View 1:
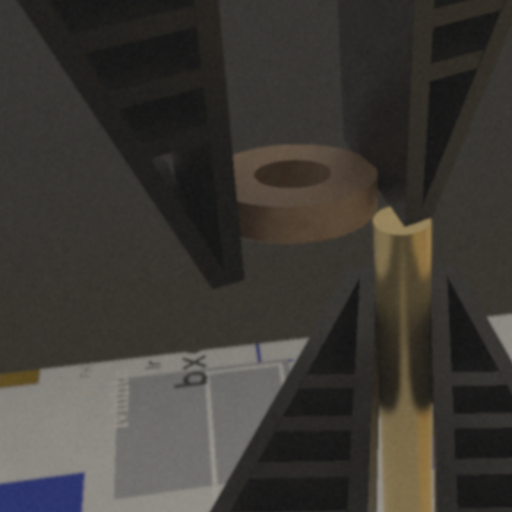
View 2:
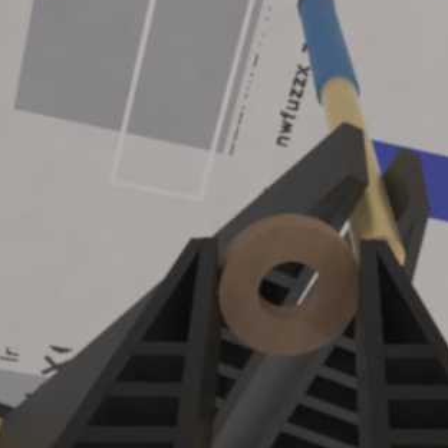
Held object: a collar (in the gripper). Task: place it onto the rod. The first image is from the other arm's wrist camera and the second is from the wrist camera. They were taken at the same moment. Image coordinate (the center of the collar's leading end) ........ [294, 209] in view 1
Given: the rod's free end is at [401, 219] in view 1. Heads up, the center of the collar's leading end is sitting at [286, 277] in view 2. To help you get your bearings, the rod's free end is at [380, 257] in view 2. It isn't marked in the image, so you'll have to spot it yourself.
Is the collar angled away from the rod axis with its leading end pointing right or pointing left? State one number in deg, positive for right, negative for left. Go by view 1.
-2

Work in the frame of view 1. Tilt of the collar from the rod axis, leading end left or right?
Left

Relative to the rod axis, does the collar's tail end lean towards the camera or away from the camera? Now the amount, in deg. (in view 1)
Away, 7°

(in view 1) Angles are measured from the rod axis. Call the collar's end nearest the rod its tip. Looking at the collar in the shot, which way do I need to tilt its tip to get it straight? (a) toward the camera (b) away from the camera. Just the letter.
b

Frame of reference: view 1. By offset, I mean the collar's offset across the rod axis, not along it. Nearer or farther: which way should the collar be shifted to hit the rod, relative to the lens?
Farther

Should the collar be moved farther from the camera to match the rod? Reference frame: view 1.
Yes
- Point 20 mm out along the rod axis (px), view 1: [398, 50]
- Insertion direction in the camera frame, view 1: [0.00, 0.88, 0.48]
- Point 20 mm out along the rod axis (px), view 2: [402, 343]
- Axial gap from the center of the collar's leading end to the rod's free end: 5 mm
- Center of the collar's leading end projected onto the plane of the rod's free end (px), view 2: [284, 260]
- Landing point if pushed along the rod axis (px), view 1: [296, 247]
